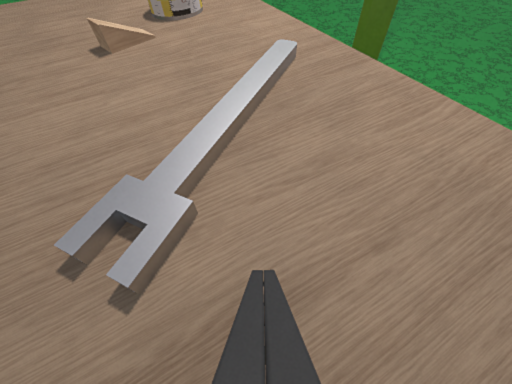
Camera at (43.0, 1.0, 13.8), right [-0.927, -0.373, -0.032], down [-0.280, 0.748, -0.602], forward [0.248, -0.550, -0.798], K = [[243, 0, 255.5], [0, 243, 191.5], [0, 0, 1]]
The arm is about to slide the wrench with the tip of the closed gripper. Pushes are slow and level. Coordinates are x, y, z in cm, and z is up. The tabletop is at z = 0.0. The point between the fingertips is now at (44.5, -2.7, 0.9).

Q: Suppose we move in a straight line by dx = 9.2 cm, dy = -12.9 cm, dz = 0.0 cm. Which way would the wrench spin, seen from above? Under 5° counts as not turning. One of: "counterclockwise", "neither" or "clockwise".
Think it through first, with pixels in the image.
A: The push goes from (263, 279) to (219, 107).
In the image, it goes mostly up.
The center of mass is at (220, 126).
The push's line passes through the center of mass.
Pushing up, through the center of mass, slides it with almost no turn.
Answer: neither

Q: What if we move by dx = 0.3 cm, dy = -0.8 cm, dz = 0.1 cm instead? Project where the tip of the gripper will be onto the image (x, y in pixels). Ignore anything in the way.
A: (263, 263)

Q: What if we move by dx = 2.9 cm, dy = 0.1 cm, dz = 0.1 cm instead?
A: (212, 261)

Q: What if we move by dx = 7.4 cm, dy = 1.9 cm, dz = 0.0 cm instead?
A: (126, 261)
